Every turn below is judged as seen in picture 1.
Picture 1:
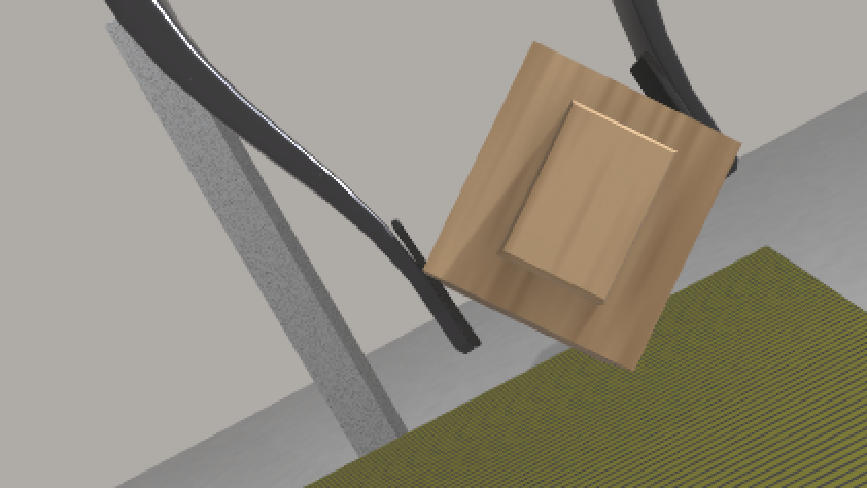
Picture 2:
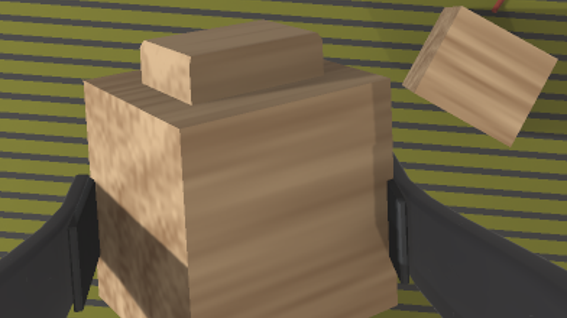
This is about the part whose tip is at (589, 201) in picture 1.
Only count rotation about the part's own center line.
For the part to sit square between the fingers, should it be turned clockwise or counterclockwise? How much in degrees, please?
Clockwise, 30°
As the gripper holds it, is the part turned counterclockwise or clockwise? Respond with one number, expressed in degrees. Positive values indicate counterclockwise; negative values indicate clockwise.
30
